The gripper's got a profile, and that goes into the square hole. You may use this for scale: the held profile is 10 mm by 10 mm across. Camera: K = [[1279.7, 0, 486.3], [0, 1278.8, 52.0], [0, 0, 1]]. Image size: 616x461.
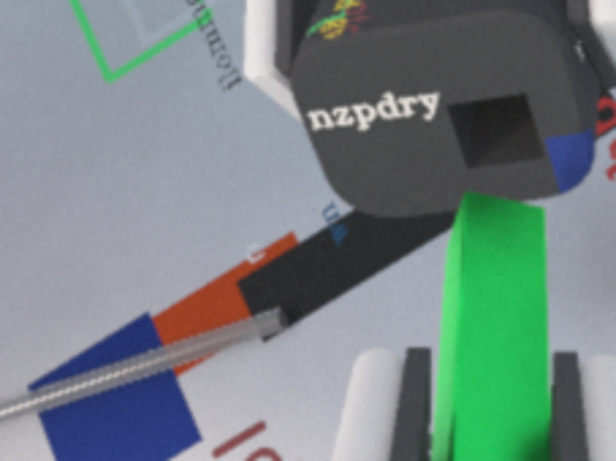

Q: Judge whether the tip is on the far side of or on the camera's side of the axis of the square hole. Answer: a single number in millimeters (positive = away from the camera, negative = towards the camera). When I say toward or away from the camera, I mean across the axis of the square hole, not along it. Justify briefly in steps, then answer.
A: Tip at (495, 230), square hole at (496, 131)
Gap along the axis ≈ 12.3 mm
Pushed straight in, it lands at (505, 166)
Its miss has a component of 33.0 px away from the camera
Scale that way ≈ 6.19 px/mm
Offset = 33.0 / 6.19 = 5.3 mm
So: 5.3
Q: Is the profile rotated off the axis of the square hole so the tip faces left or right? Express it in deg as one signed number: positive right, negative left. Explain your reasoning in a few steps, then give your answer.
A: Tip at (495, 230)
30 mm back along its center line: (490, 425)
If it were straight, that would be at (464, 428)
The difference has a component of 25.0 px right
At about 9.95 px/mm, that's 25.0 / 9.95 = 2.5 mm
Its back end leans asin(2.5 / 30) = 5° that way, so its tip points left
So: -5
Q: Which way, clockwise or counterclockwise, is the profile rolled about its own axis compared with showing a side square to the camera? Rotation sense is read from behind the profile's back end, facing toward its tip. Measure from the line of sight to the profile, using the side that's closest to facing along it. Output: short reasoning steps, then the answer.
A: Across its tip, its midline runs from (455, 222) to (535, 239)
Square to the camera, that would run from (453, 229) to (537, 231)
So it's rolled about 13° clockwise
So: clockwise
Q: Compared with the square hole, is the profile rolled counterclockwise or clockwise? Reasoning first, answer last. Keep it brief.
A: Across its tip, its midline runs from (455, 222) to (535, 239)
Matched to the square hole, that would run from (455, 238) to (536, 223)
So it's rolled about 29° clockwise
So: clockwise
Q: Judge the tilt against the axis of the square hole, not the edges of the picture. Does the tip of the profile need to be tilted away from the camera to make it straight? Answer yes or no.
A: no
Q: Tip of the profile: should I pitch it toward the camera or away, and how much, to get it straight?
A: Toward, 2°
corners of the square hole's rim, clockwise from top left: (445, 104), (526, 93), (545, 158), (467, 168)
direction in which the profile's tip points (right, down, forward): [0.02, -0.53, 0.84]
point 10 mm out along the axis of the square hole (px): (487, 182)
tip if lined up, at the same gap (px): (485, 194)
